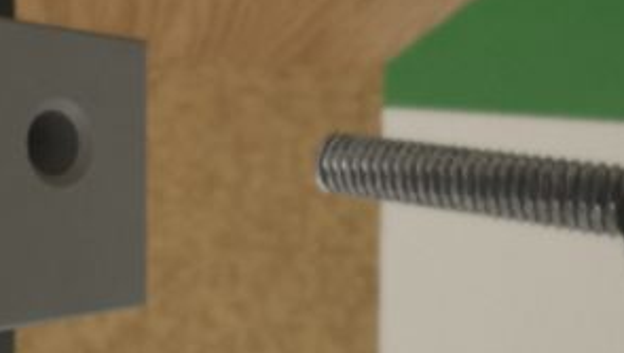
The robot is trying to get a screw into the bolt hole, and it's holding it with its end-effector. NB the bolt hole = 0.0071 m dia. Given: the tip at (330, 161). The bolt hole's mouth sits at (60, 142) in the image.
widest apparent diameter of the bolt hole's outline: 68 px
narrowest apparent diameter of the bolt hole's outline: 52 px
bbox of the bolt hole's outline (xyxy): [34, 109, 85, 176]
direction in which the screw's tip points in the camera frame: [-0.76, -0.12, 0.64]
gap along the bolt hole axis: 2.64 cm
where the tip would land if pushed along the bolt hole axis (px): (132, 164)

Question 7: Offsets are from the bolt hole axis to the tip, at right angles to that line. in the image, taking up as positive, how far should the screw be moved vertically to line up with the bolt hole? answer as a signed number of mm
+2.5 mm

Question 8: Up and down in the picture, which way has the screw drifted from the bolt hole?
Down

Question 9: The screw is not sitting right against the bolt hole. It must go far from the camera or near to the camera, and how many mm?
Near to the camera, by 10.6 mm.
